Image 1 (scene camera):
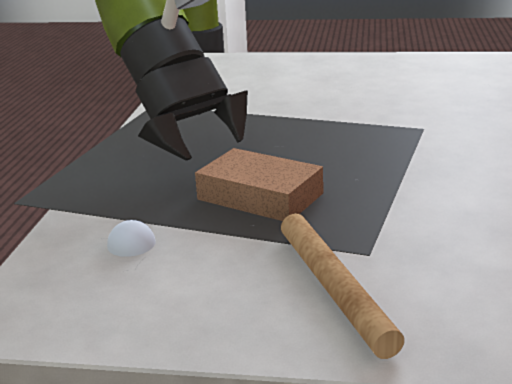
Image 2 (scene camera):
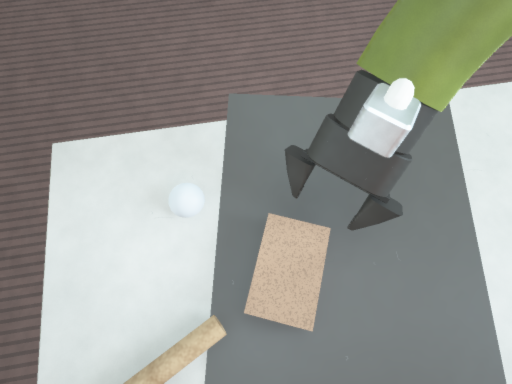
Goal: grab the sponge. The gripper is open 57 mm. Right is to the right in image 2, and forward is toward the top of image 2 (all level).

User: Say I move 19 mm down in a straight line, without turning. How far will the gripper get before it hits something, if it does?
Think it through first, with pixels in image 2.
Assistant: Path of the gripper's tip: (321, 212) to (318, 217)
Height above the table: 27 mm to 8 mm
Nothing is in the way.
Answer: All the way
